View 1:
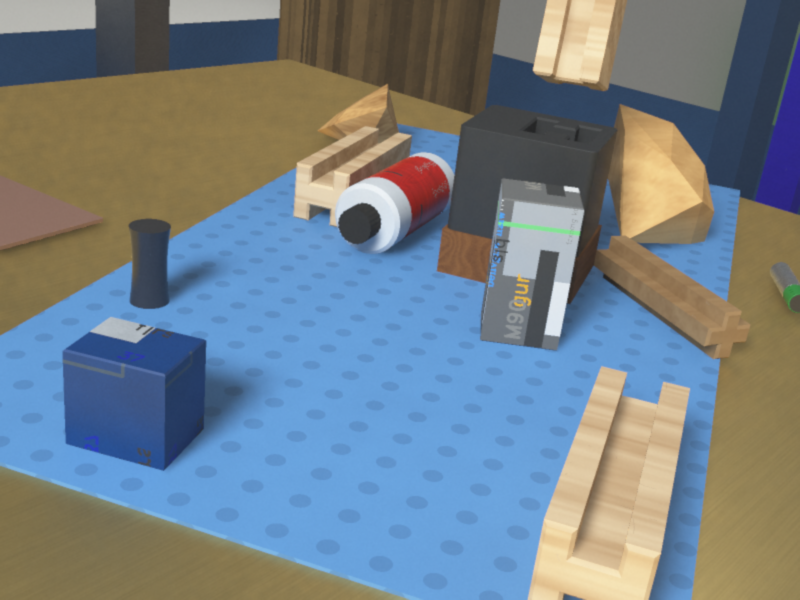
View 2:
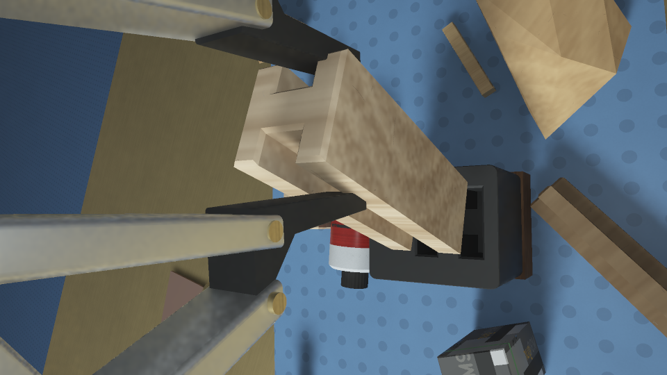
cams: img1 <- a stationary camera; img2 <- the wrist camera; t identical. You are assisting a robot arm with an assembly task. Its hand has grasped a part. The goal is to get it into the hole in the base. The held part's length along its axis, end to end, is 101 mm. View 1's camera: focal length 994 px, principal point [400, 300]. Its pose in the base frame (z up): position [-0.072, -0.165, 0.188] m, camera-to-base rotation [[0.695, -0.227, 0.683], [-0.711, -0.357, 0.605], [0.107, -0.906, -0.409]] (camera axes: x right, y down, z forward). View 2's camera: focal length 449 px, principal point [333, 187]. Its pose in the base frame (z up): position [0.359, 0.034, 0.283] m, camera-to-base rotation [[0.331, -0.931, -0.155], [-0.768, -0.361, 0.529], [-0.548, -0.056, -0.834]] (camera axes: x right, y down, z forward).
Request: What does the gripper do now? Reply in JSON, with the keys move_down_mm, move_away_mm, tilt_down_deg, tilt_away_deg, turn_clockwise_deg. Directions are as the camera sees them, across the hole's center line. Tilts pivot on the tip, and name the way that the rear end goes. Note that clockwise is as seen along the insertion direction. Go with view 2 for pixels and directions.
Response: {"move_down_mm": 2.3, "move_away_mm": -0.1, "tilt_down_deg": 16, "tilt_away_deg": -1, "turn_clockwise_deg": -1}
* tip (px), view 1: [570, 82]
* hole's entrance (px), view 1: [561, 129]
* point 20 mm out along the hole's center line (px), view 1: [569, 88]
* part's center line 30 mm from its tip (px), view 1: [584, 18]
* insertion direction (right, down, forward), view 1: [-0.11, 0.91, 0.41]
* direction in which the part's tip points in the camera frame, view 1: [-0.19, 0.97, 0.14]
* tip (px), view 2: [430, 217]
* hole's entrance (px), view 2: [447, 222]
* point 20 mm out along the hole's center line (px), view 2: [432, 222]
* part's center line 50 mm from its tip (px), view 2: [376, 176]
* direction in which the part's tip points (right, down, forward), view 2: [0.54, 0.34, 0.77]
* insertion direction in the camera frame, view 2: [0.55, 0.06, 0.83]
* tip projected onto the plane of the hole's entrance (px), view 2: [447, 217]
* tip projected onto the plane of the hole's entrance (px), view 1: [562, 128]
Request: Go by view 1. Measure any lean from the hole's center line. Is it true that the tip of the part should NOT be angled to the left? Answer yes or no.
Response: yes
